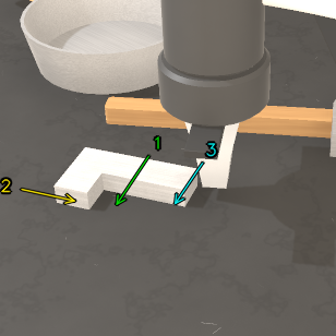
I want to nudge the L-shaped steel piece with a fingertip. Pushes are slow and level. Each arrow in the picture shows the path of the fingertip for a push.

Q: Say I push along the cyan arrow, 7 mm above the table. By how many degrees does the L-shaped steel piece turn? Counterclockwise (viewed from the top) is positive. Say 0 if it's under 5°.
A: -35
